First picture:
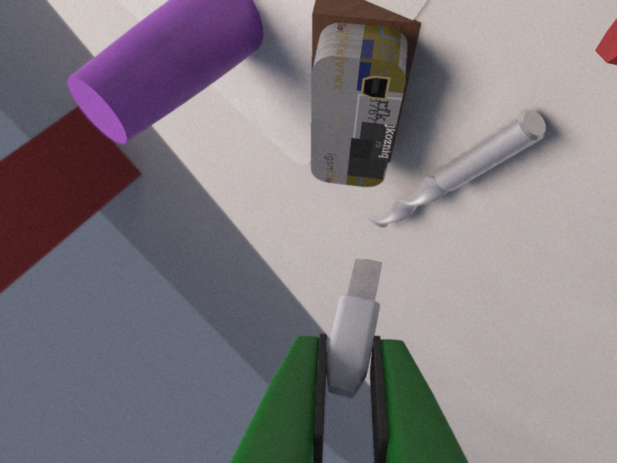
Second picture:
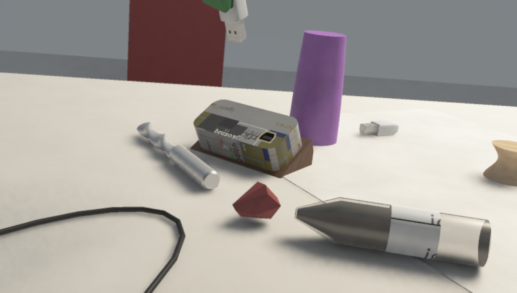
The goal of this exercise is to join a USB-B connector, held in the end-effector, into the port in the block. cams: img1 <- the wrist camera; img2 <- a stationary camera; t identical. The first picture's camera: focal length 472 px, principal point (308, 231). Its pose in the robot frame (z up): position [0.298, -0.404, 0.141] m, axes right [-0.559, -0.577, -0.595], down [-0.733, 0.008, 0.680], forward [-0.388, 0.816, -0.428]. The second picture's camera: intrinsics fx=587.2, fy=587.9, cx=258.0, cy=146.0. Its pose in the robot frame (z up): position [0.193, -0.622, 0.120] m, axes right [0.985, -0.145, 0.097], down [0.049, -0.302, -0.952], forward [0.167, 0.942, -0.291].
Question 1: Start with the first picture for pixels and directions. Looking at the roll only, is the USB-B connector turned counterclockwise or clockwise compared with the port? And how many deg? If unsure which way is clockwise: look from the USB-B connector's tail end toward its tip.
Counterclockwise, 2 deg
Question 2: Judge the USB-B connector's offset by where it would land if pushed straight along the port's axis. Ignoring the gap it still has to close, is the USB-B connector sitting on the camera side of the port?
No
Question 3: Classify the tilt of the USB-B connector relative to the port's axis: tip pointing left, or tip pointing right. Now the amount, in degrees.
Right, 6 deg
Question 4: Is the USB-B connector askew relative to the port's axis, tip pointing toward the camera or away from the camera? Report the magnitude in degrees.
Toward, 1 deg
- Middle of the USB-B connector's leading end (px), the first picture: (368, 266)
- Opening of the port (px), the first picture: (375, 87)
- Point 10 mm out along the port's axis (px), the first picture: (372, 107)
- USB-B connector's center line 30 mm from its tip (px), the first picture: (345, 373)
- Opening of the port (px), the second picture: (267, 136)
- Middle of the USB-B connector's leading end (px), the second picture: (238, 39)
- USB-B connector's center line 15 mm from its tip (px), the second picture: (233, 12)
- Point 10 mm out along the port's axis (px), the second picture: (264, 123)
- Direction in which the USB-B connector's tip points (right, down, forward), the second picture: [0.15, 0.82, 0.55]
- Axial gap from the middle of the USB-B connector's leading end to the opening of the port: 70.0 mm
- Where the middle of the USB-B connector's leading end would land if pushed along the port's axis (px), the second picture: (262, 139)
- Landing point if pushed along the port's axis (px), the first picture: (384, 91)
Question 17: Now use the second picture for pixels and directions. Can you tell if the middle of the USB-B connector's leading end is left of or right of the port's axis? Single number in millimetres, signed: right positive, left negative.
-3.4
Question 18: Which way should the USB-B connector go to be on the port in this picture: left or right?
right
